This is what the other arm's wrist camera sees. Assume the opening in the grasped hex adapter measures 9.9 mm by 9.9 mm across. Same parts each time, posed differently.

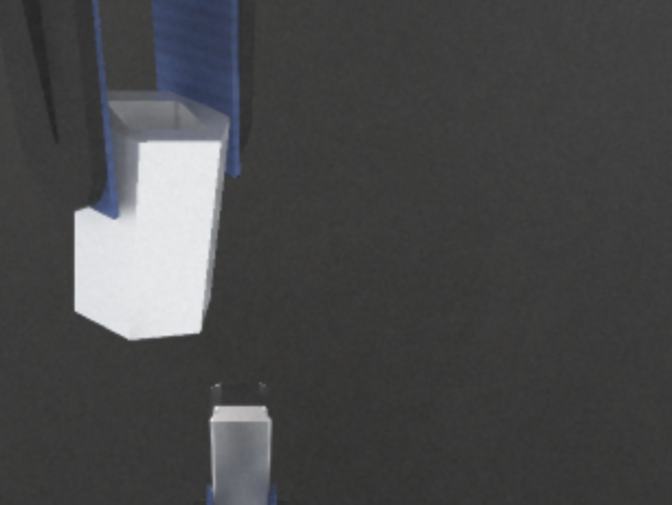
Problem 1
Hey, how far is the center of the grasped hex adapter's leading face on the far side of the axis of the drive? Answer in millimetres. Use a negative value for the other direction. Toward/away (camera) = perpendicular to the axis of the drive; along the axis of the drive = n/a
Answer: -0.8
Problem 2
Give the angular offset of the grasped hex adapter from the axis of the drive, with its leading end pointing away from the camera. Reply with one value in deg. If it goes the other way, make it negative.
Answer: 1
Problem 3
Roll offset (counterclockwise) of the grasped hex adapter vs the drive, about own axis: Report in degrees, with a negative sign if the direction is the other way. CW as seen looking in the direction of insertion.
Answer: 23

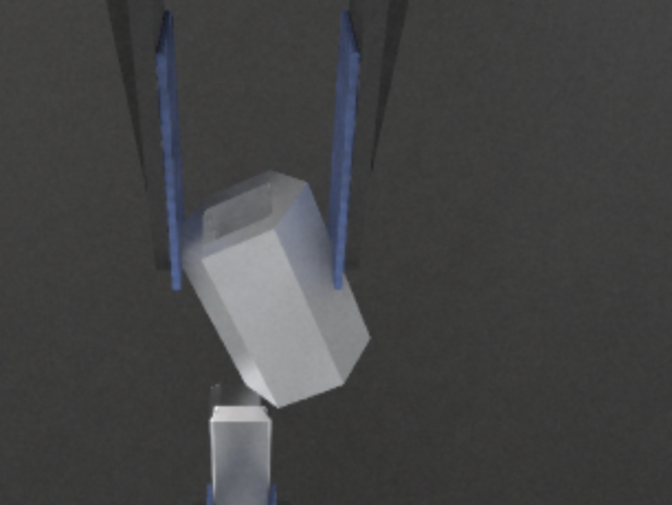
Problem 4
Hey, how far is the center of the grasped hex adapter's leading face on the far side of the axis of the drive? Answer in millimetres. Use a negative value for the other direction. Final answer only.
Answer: 0.7
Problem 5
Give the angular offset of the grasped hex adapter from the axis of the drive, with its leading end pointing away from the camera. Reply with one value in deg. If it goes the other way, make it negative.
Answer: 4
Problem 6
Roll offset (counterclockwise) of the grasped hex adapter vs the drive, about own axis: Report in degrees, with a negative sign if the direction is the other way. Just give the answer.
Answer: -1

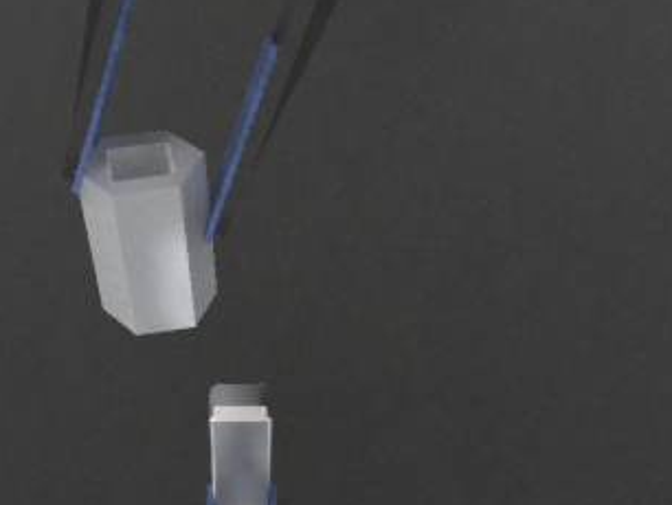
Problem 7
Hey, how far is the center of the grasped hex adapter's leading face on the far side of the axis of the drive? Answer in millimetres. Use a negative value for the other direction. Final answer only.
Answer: 28.2
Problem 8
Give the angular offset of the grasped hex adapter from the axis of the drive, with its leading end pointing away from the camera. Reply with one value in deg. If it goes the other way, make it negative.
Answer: 9
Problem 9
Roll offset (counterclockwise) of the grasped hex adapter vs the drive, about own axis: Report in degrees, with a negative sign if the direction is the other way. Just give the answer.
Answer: 9

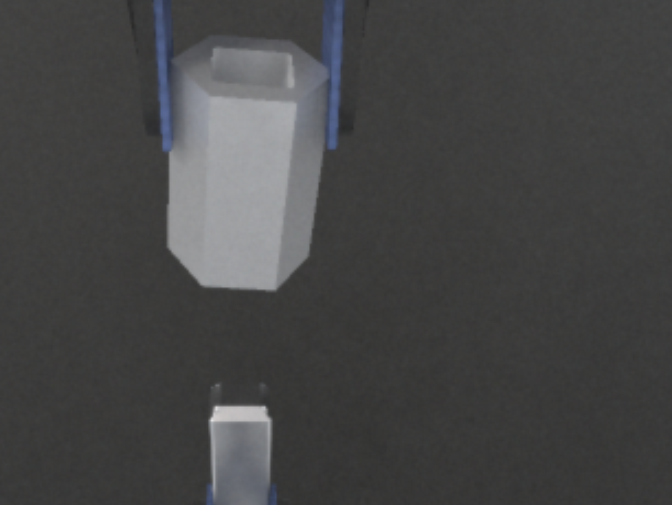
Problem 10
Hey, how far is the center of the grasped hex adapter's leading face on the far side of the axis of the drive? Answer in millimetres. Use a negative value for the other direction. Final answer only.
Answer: 5.1
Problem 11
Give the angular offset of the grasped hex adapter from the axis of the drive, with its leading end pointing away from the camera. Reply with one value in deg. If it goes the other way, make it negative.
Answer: 8
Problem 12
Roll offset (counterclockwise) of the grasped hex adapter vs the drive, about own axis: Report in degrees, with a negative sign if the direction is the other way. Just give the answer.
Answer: 0

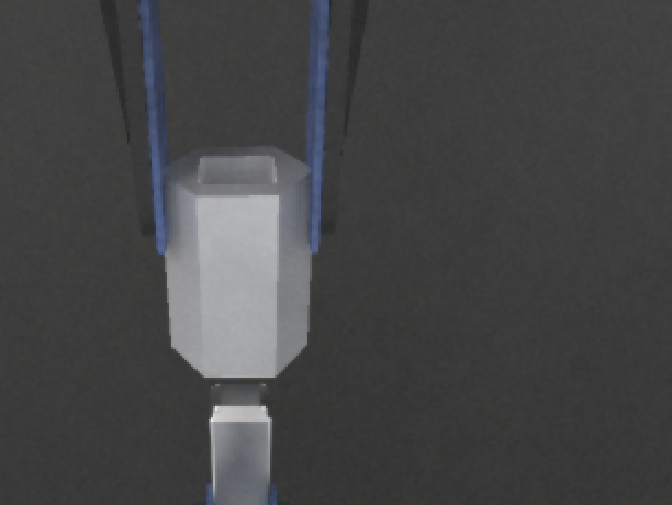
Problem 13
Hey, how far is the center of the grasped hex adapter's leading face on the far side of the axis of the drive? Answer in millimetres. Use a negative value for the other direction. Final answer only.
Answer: 0.0
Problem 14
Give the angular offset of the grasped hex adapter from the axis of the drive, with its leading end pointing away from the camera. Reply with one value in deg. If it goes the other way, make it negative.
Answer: 0
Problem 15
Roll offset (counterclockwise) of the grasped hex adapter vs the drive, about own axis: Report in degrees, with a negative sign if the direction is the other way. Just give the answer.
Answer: 0

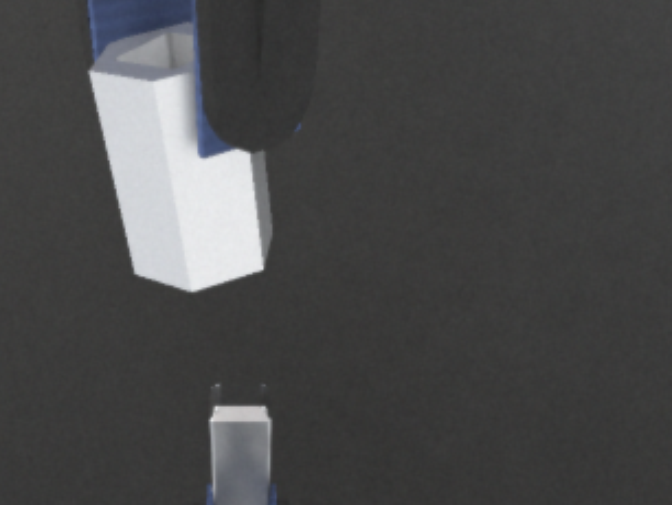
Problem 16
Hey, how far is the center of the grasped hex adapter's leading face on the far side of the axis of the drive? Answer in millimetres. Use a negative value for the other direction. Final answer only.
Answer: -1.0
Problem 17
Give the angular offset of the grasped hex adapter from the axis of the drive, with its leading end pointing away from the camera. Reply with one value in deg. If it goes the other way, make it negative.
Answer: 3
